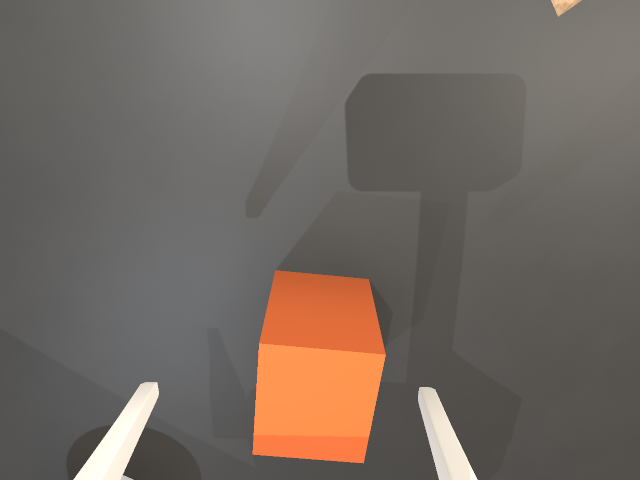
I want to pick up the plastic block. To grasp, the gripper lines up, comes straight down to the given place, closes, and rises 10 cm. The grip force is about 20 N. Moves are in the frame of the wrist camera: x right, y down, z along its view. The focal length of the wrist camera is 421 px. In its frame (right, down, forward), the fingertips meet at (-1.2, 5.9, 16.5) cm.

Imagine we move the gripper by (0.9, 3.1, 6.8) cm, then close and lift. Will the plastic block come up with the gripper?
No.

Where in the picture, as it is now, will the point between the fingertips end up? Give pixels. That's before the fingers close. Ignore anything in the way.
(314, 402)

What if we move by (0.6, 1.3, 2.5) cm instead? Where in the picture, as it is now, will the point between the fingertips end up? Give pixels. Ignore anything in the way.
(306, 399)

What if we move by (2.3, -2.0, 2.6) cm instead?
(343, 325)

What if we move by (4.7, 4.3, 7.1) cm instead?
(381, 423)

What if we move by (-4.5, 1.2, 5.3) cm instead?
(209, 376)

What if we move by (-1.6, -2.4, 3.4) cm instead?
(260, 314)

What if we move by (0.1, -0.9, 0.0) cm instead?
(291, 368)

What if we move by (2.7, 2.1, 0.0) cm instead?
(358, 443)

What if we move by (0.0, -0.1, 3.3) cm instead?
(293, 362)
